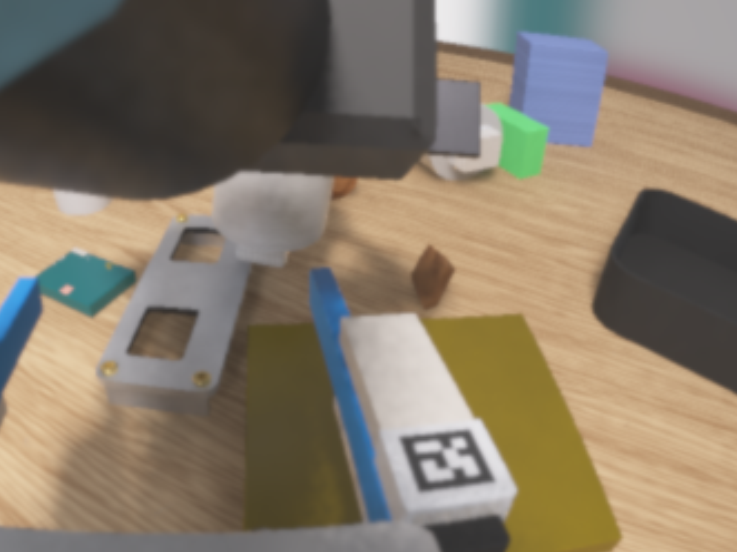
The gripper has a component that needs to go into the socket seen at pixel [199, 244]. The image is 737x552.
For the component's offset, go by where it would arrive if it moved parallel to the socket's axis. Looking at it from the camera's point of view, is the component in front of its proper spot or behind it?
front

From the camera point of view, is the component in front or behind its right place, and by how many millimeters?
In front, 10 mm

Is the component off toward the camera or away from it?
toward

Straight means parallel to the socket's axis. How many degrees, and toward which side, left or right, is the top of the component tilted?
8 degrees, right

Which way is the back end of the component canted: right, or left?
It's canted right.

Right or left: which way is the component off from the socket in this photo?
It's off to the right.
